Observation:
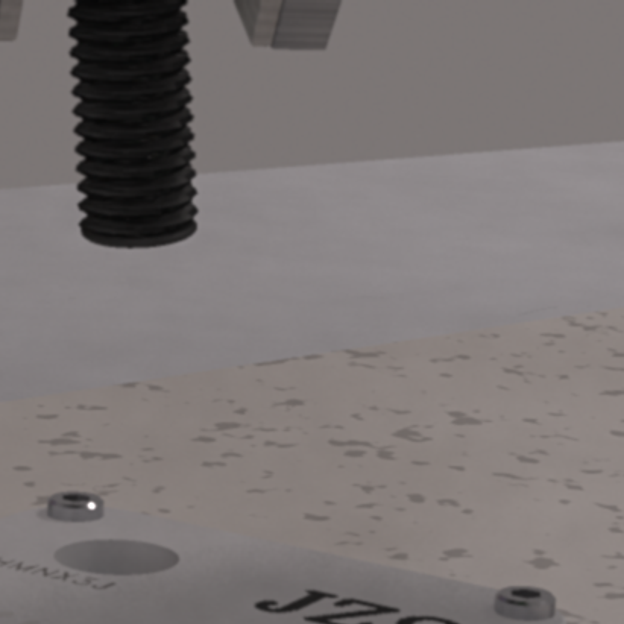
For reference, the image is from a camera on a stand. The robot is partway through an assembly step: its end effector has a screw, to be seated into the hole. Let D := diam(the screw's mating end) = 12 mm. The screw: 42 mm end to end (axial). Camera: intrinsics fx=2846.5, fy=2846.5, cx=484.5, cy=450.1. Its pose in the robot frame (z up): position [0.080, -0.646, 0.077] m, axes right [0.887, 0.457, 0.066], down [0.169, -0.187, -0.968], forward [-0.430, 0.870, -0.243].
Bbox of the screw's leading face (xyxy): [81, 216, 197, 249]
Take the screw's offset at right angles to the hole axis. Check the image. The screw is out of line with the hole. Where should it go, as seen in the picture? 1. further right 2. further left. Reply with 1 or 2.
2
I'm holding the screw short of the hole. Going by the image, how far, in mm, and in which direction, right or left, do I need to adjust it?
1 mm, left
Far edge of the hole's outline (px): (117, 539)
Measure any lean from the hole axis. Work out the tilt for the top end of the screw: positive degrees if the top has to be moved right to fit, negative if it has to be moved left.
+5°
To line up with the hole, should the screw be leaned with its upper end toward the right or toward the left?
Its upper end should be leaned toward the right.
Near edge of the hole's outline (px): (116, 575)
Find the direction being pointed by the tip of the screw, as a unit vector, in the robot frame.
[0.01, 0.14, -0.99]
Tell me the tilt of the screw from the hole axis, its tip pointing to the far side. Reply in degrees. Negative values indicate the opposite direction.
+6
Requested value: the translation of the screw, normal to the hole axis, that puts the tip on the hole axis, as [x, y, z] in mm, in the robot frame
[-3.3, 3.0, 0.0]
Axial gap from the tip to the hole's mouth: 35 mm
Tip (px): (139, 232)
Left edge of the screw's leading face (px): (81, 234)
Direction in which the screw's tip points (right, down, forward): [0.01, 0.93, 0.35]
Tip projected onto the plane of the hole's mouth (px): (126, 569)
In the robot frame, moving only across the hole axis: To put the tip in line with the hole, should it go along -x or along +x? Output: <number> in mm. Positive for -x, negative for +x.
+3
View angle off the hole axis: 73 degrees
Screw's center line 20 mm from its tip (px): (128, 33)
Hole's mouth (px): (116, 556)
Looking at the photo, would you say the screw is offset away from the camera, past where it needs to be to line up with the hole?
No
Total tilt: 8 degrees
